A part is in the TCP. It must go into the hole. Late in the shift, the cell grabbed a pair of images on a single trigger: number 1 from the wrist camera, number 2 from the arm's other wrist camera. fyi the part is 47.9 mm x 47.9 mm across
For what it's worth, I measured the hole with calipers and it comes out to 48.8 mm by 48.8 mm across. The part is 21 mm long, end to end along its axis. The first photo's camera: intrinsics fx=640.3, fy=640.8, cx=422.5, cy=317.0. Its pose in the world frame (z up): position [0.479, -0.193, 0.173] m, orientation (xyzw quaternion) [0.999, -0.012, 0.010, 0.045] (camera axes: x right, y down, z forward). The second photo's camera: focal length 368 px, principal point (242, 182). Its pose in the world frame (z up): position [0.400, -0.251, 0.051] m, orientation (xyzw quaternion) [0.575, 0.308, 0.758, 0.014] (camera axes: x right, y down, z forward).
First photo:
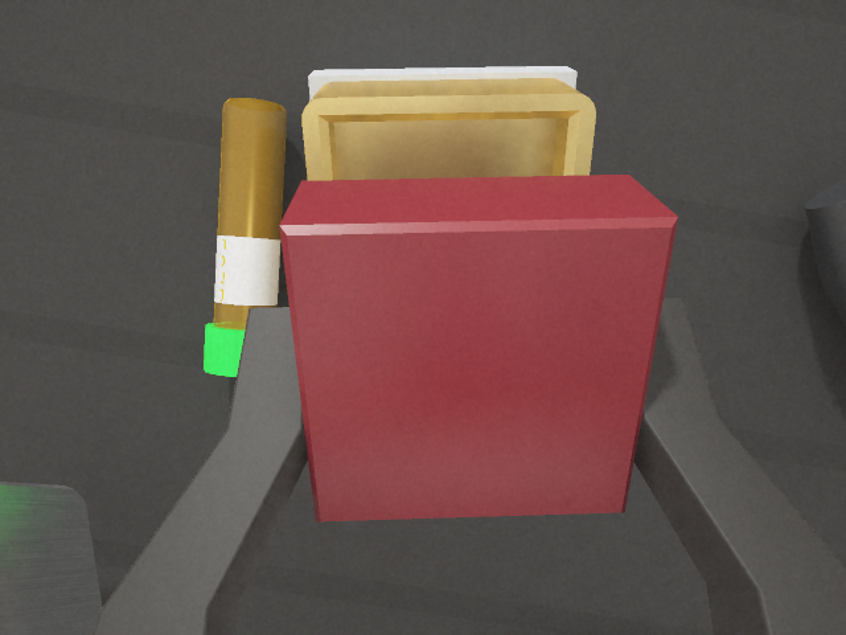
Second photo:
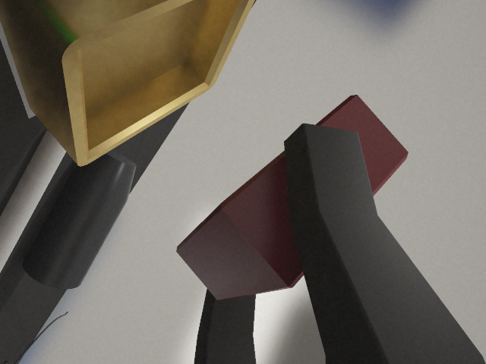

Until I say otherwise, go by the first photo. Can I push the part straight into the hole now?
Yes. It's lined up and straight, so push it straight in.

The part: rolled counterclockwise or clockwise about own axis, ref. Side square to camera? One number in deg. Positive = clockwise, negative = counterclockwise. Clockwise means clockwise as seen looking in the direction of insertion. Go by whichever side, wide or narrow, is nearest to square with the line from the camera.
10
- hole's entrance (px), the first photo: (448, 236)
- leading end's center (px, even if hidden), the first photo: (462, 319)
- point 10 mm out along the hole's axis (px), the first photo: (451, 254)
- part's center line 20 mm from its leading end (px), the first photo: (474, 387)
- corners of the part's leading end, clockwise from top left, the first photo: (309, 185), (619, 179), (586, 427), (333, 434)
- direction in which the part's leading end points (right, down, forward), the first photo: [-0.03, -0.47, 0.88]
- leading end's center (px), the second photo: (255, 177)
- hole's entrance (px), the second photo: (166, 74)
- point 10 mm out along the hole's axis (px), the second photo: (189, 101)
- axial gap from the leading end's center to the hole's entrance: 38.3 mm
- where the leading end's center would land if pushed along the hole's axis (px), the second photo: (166, 74)
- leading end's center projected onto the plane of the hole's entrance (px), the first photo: (448, 237)

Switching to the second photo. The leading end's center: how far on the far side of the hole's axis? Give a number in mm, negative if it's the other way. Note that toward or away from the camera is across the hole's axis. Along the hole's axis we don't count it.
-0.2
